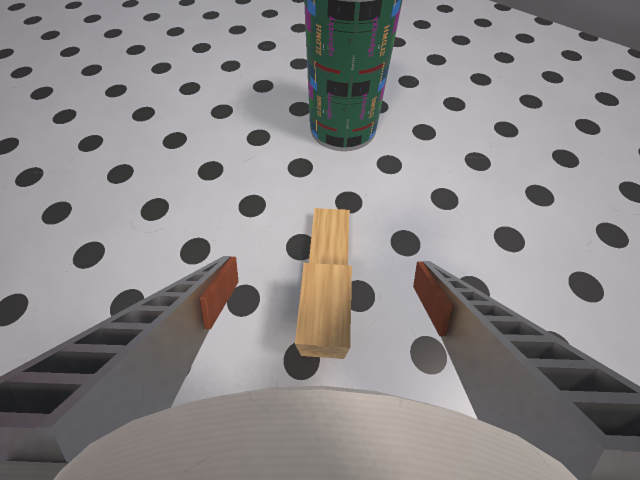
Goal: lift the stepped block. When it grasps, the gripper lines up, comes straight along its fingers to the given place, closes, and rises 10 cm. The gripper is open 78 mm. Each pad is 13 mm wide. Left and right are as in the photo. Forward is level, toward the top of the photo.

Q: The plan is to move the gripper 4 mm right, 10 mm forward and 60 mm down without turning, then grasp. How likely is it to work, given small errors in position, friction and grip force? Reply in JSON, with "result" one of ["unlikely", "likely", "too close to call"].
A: {"result": "likely"}
